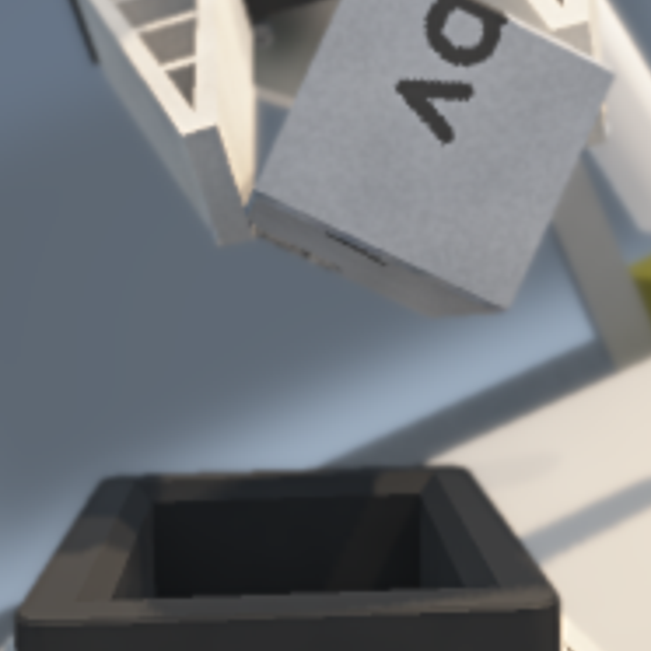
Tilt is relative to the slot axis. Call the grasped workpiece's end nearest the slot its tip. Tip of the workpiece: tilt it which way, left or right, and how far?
26° to the right
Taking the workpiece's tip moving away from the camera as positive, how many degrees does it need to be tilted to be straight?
9°
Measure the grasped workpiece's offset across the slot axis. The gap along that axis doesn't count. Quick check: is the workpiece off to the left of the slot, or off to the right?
It's off to the right.
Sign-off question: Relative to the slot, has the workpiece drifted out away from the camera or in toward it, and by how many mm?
Out away from the camera, 17.5 mm
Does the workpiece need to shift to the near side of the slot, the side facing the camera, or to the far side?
near
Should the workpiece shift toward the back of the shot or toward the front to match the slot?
Toward the front
